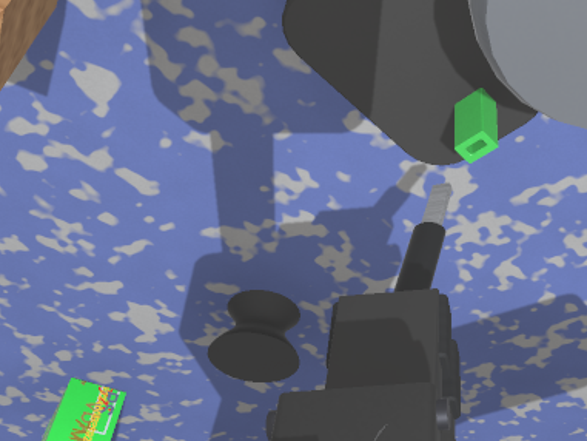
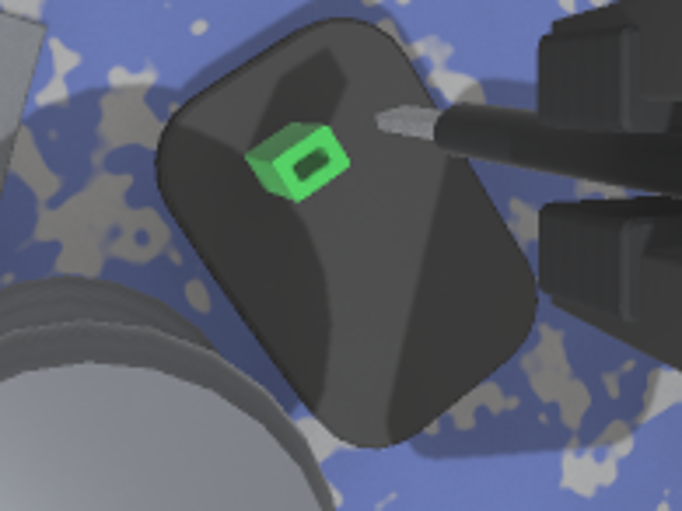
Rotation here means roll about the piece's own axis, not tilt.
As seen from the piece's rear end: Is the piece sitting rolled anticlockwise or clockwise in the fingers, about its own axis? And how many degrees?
14° anticlockwise
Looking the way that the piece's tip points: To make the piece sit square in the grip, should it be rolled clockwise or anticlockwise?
clockwise
